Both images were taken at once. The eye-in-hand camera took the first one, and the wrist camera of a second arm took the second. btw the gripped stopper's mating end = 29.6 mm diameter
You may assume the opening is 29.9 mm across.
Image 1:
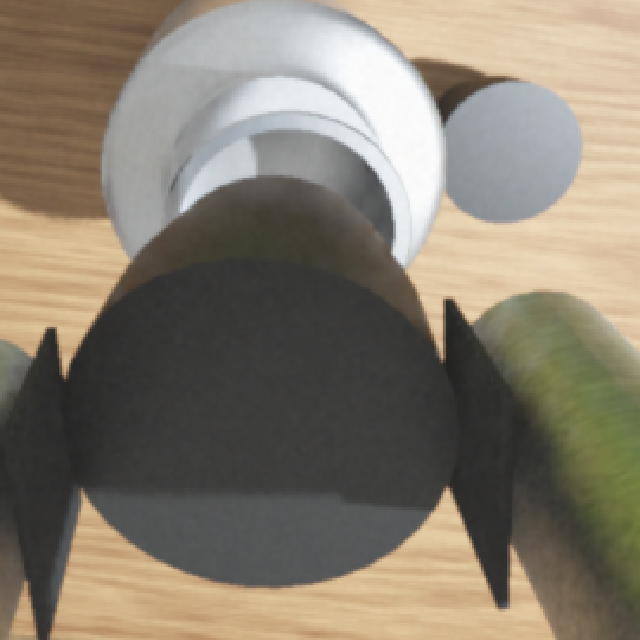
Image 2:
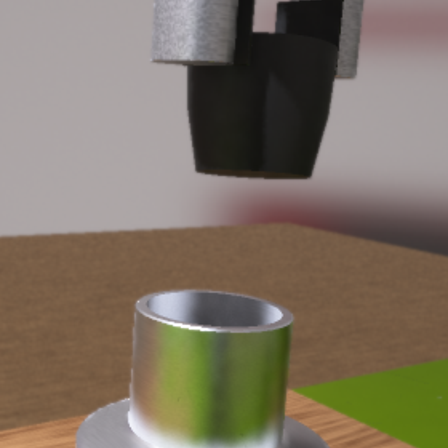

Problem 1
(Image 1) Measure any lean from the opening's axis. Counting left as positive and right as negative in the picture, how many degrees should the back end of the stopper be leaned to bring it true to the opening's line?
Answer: -7°
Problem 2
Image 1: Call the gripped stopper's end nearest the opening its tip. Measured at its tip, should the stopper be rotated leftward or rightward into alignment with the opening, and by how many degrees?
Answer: Leftward, 7°
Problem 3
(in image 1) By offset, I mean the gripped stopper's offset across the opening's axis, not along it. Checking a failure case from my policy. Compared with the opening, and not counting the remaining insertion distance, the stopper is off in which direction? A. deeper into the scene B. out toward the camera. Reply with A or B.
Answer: B
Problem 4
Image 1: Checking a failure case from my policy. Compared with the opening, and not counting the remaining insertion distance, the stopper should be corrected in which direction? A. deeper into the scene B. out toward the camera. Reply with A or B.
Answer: A
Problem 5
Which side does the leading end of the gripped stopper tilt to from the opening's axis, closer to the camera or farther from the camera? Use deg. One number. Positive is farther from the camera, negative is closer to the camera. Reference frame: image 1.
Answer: -4
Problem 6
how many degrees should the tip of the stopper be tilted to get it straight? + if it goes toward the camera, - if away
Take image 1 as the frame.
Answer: -4°
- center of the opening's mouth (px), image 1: (287, 236)
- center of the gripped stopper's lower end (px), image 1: (272, 283)
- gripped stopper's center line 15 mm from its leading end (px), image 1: (264, 359)
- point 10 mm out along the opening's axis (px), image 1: (292, 261)
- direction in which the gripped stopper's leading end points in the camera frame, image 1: [0.09, -0.41, 0.91]
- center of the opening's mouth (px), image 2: (213, 308)
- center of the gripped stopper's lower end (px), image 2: (252, 174)
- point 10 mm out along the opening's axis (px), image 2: (216, 263)
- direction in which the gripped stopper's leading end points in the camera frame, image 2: [-0.07, 1.00, 0.03]
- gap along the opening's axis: 30.0 mm
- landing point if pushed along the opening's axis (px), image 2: (241, 311)
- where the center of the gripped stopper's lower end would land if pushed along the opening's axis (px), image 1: (261, 201)
